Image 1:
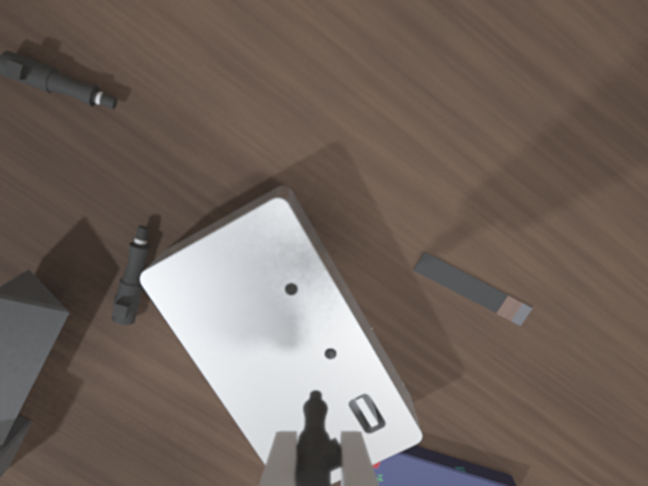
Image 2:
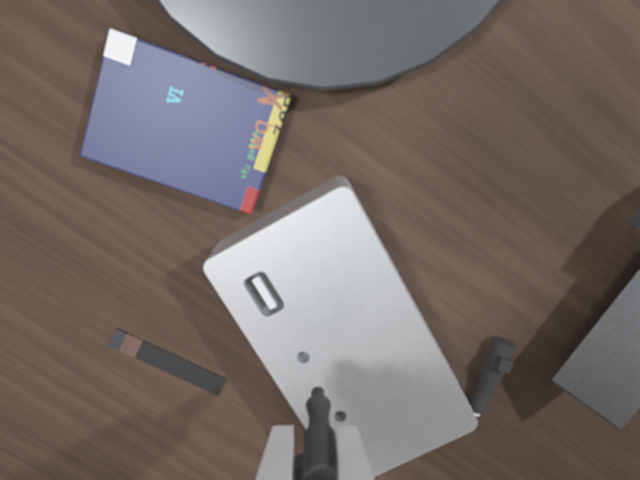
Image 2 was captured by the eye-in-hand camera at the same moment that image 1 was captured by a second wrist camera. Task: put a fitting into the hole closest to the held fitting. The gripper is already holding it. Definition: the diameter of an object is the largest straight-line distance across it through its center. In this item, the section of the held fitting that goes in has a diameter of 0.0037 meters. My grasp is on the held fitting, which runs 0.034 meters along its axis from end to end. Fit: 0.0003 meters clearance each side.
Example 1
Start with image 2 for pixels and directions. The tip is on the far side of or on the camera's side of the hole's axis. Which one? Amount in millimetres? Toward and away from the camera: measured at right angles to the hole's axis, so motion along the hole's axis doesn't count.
1.3 mm to the camera's side
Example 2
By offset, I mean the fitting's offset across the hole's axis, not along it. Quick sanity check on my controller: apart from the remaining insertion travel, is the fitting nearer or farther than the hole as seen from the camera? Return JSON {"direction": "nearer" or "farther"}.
{"direction": "nearer"}
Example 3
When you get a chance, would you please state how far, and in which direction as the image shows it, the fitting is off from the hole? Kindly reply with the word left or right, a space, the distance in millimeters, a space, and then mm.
right 4.4 mm
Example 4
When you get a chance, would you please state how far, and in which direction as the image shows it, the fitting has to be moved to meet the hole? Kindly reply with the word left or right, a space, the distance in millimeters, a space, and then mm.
left 4.4 mm
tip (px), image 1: (315, 395)
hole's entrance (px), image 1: (330, 353)
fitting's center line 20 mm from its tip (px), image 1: (314, 441)
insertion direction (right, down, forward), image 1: [0.00, -0.26, 0.97]
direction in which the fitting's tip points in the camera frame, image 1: [0.01, -0.26, 0.97]
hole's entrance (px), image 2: (303, 357)
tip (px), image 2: (317, 391)
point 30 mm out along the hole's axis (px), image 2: (300, 413)
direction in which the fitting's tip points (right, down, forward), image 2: [-0.01, -0.26, 0.97]
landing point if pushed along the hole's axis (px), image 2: (317, 354)
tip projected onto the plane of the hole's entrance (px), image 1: (316, 357)
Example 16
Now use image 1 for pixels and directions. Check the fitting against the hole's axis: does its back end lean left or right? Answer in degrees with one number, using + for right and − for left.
-1
